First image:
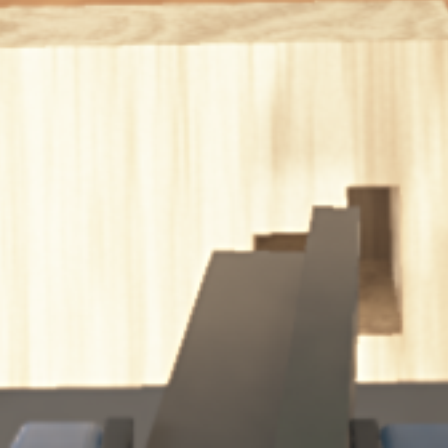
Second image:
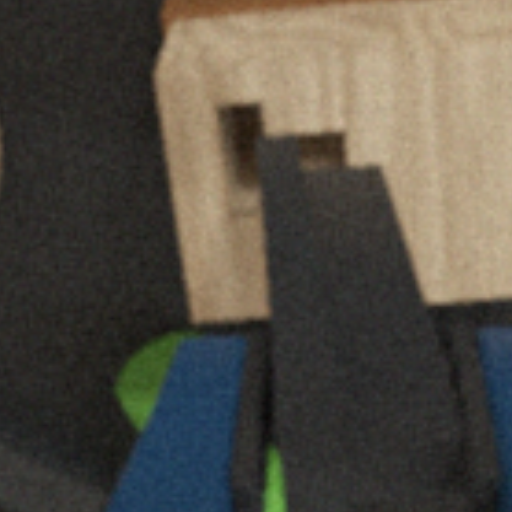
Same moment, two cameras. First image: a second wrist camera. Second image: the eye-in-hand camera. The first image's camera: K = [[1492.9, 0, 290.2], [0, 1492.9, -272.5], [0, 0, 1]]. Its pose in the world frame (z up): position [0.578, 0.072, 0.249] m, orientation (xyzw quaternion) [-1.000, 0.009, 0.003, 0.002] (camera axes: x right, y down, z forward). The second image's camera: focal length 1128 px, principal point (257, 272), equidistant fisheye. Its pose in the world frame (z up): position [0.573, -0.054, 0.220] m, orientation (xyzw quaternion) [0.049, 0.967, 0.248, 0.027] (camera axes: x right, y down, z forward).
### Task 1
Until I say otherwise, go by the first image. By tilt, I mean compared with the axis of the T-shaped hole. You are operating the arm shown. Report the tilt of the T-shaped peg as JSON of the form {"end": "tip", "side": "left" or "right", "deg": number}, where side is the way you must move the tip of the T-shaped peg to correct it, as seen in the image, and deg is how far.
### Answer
{"end": "tip", "side": "left", "deg": 3.3}
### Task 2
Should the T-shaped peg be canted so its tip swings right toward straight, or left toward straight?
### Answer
Left
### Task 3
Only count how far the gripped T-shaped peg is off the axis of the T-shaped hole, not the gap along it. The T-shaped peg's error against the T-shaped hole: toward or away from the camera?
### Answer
Toward
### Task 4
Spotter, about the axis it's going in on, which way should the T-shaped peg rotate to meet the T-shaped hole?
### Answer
Counterclockwise
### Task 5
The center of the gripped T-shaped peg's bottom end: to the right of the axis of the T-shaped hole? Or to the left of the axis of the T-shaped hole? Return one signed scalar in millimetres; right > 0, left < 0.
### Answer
-4.9
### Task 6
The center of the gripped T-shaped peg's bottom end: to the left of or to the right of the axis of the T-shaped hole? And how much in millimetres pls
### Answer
left, 4.9 mm
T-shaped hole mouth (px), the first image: (326, 261)
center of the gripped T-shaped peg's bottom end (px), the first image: (285, 278)
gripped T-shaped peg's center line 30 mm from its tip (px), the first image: (263, 396)
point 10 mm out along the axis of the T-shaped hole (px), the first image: (328, 292)
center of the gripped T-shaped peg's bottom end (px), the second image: (321, 188)
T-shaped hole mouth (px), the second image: (285, 157)
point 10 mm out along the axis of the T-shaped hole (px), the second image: (284, 186)
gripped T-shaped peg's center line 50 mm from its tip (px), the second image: (361, 397)
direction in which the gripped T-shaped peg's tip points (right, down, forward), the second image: [-0.03, -0.48, 0.88]
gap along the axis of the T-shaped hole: 8.7 mm
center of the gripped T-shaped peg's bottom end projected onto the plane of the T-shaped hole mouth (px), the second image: (319, 162)
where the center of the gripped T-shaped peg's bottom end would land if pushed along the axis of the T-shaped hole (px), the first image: (285, 251)
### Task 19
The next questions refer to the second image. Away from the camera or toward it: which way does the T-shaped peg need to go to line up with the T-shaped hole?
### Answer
toward
